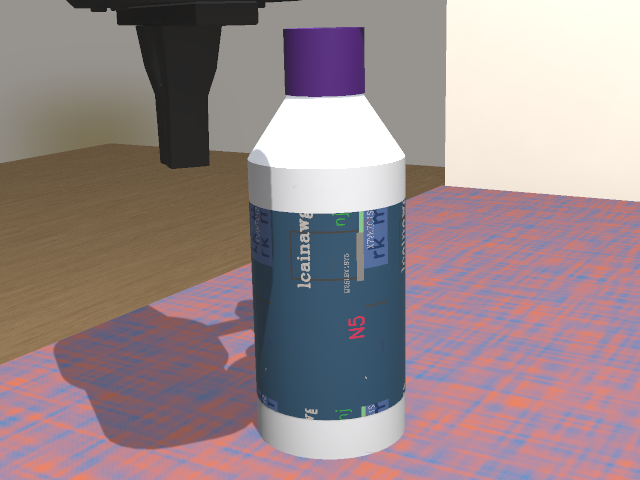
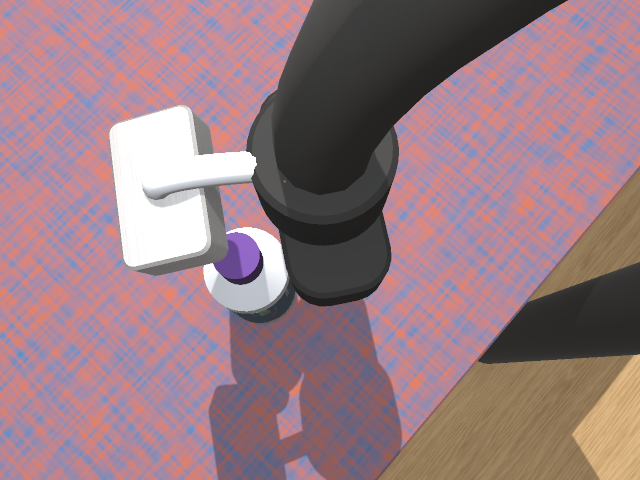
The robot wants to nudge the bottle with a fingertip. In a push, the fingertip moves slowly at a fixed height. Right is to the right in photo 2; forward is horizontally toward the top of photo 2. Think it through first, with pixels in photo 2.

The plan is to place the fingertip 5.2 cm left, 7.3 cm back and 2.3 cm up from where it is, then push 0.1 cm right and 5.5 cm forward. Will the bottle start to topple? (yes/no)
Center of mass: (253, 278)
Path: (235, 335) to (240, 244)
The push is 13.1 cm up, and the edge of the base is 2.8 cm past the center of mass.
Tipping takes table friction over about 0.2, and most tables have more.
Answer: yes
